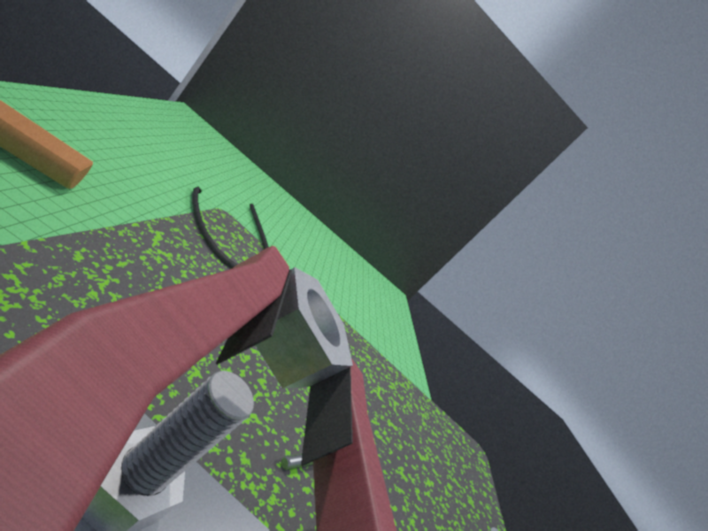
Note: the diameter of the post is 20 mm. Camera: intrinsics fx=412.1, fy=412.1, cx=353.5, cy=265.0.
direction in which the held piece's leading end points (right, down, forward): [-0.87, 0.46, 0.17]
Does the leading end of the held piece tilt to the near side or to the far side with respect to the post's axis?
near side
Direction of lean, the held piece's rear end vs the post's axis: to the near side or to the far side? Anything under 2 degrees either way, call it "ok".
far side
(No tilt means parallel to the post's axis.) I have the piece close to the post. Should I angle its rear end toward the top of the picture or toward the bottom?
Top
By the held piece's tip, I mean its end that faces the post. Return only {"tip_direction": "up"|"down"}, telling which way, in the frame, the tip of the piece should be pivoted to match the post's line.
{"tip_direction": "down"}
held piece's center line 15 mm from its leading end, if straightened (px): (311, 311)
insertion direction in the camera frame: [-0.72, 0.65, 0.25]
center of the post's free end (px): (233, 393)
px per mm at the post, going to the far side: 1.9
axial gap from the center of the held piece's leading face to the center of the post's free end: 29.3 mm
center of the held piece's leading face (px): (279, 340)
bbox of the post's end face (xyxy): [211, 371, 253, 416]
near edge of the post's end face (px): (219, 405)
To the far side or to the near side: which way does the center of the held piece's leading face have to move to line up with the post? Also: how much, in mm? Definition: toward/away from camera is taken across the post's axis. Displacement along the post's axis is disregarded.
far side, 4.5 mm
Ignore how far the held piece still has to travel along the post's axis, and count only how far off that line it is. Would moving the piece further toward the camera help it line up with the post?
No
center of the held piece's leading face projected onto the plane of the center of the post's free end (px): (220, 392)
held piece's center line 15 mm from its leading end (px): (318, 320)
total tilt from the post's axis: 15 degrees
